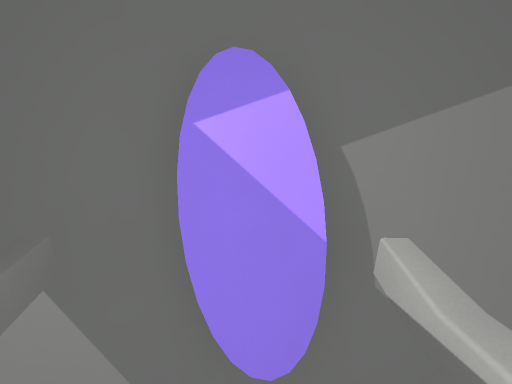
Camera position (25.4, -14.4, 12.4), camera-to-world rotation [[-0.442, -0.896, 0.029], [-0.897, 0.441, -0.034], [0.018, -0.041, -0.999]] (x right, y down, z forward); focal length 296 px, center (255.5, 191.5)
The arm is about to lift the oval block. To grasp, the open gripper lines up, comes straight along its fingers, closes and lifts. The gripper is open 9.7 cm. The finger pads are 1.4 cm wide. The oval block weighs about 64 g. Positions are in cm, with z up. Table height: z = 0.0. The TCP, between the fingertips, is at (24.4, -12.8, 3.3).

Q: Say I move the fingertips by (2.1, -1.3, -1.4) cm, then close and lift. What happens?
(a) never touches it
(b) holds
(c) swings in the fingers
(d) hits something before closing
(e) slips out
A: a

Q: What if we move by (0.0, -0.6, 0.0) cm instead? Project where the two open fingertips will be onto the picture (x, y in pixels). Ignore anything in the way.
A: (73, 247) and (393, 248)

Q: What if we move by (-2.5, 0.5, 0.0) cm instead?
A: (74, 341) and (399, 340)
